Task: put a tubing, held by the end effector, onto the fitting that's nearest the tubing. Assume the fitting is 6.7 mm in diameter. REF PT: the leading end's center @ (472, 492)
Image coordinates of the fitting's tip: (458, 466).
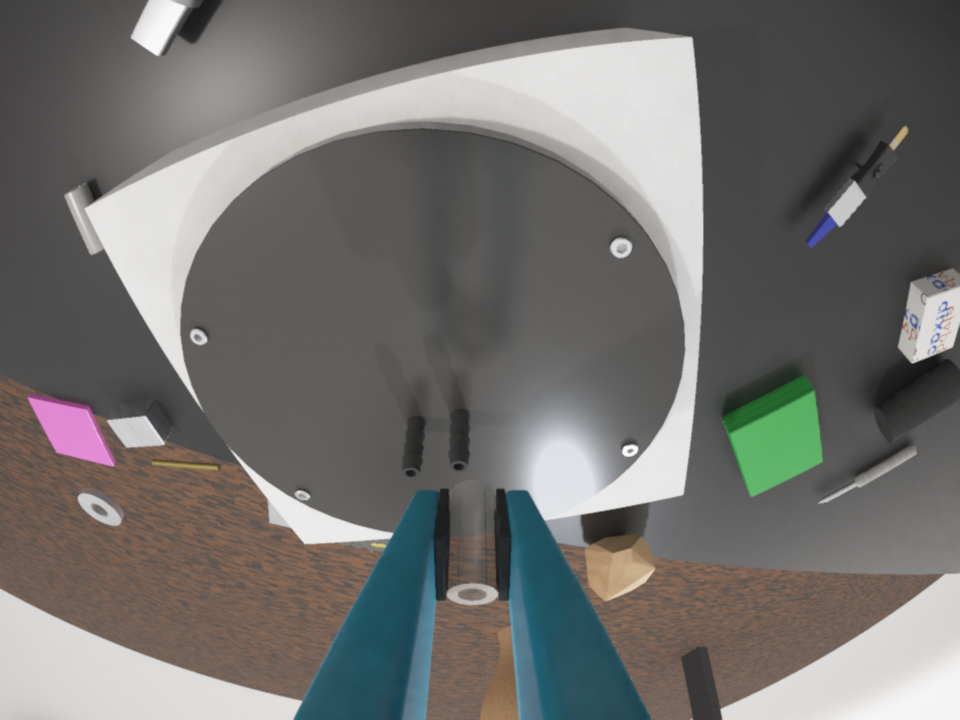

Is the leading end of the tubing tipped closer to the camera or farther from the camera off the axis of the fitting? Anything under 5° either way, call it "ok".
ok
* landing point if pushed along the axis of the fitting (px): (472, 463)
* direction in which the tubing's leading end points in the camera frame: [0.00, -0.61, 0.79]
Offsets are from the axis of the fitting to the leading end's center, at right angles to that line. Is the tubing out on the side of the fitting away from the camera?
No
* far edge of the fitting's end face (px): (458, 472)
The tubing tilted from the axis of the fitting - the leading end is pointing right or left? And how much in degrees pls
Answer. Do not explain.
0°
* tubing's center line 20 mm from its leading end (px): (472, 554)
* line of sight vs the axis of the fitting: 50°
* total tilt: 0°
